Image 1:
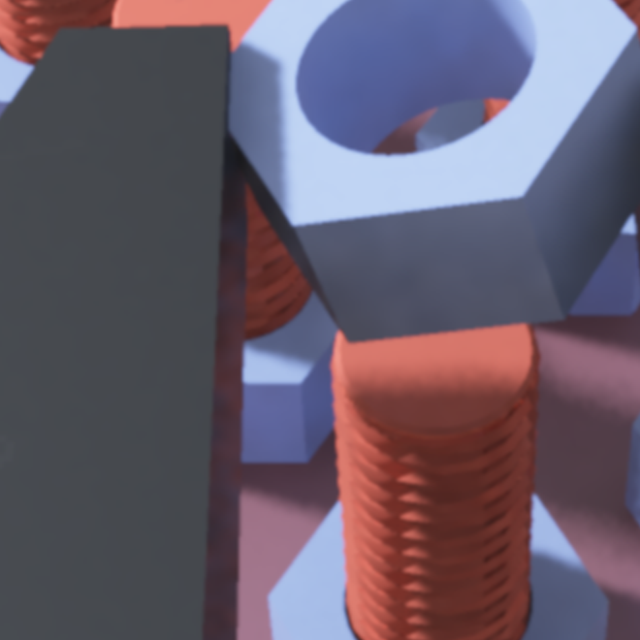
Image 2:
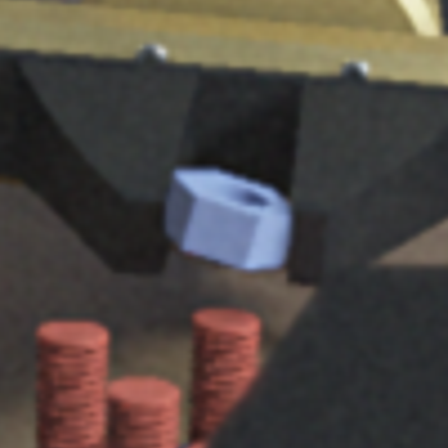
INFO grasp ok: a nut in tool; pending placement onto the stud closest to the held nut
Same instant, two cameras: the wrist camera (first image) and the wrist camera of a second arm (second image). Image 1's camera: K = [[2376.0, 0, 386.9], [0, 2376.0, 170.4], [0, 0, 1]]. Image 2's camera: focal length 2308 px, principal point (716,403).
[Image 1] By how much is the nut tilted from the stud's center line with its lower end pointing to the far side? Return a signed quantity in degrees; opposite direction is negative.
+1
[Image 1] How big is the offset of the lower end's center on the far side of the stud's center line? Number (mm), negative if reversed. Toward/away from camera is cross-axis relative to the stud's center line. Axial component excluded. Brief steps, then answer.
Image 1: lower end at (462,188), stud at (435,348)
Image 2: lower end at (220,247), stud at (226,318)
Let g be the gap along the axis, d the offset away from image 1's camera, and s the offset to the right in image 1
s ≈ 1.3 mm
In image 1 it looks 7.0 mm out along the axis: 0.6 g + 0.8 d - 0.01 s = 7.0
In image 2 it looks 10.3 mm out along the axis: 0.95 g - 0.3 d + 0.02 s = 10.3
Solving: g = 11.0 mm, d = 0.5 mm
So: +0.5
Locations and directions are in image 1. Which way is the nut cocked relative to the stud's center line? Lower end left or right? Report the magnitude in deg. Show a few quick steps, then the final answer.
Lower end at (462,188)
10 mm back along its center line: (405,35)
If it were straight, that would be at (463,27)
The difference has a component of 57.3 px left
At about 24.51 px/mm, that's 57.3 / 24.51 = 2.3 mm
Its rear end leans asin(2.3 / 10) = 13° that way, so its lower end points right
So: right, 13°
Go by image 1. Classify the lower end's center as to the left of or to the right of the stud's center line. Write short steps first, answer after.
Lower end at (462,188), stud at (435,348)
Gap along the axis ≈ 11.0 mm
Pushed straight on, it lands at (462,339)
Its miss has a component of 26.5 px right
Scale that way ≈ 21.13 px/mm
Offset = 26.5 / 21.13 = 1.3 mm
So: right
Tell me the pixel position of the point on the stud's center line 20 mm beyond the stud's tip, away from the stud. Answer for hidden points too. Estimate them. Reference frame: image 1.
(432,53)
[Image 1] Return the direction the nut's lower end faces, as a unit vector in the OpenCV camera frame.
[0.25, 0.63, 0.73]
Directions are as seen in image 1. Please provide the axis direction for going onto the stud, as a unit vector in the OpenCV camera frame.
[0.02, 0.66, 0.75]
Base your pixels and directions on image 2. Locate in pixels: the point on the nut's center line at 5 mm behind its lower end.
(229,215)
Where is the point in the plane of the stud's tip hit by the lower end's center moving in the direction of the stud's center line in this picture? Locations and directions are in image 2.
(217,318)
